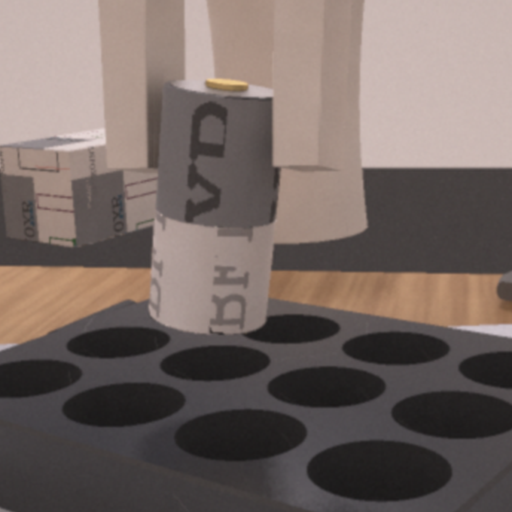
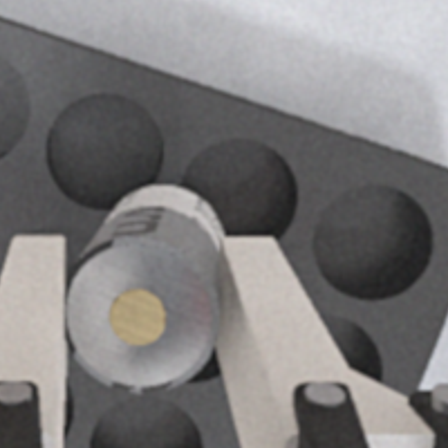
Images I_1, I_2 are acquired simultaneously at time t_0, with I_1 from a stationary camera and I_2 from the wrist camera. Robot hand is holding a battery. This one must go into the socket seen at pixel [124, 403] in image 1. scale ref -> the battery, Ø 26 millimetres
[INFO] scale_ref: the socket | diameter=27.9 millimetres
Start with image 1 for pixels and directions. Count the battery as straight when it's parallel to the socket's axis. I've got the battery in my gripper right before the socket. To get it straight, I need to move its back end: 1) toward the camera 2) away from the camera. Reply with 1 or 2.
2
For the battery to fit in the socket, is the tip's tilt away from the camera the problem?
Yes
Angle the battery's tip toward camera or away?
toward
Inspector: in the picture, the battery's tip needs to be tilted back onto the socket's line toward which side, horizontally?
Right
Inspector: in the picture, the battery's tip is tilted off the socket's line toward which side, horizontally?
Left
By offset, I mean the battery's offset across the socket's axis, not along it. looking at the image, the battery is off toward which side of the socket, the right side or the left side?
the right side
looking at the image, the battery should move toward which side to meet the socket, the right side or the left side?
the left side
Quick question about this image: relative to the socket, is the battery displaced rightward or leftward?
It's displaced rightward.
